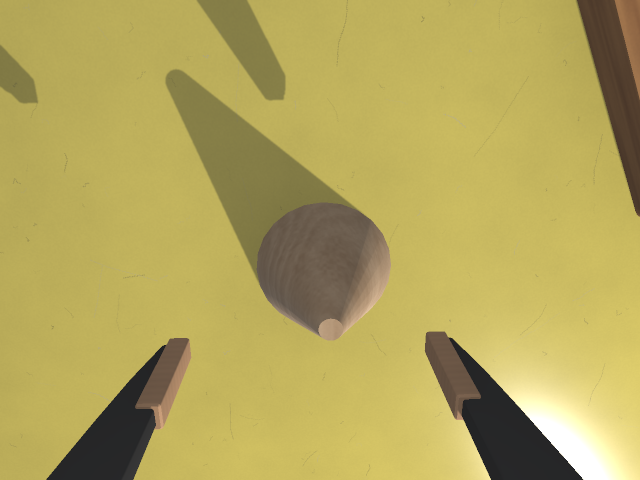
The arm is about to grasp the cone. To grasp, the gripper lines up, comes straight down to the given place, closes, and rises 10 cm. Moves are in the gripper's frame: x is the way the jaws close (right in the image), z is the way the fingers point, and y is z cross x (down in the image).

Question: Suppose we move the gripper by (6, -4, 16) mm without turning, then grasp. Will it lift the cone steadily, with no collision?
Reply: Yes

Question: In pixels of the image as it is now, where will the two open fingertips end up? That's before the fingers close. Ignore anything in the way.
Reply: (218, 310) and (430, 305)

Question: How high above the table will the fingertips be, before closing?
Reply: 34 mm

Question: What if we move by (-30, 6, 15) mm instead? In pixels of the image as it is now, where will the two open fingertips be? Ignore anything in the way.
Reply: (109, 340) and (321, 335)

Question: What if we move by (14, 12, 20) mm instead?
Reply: (247, 347) and (448, 342)

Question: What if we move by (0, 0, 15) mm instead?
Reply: (200, 323) and (414, 318)

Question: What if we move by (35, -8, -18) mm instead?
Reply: (312, 355) and (580, 347)

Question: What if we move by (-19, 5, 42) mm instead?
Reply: (165, 302) and (347, 298)

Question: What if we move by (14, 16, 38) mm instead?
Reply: (253, 331) and (434, 327)

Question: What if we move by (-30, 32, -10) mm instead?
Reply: (88, 467) and (323, 459)
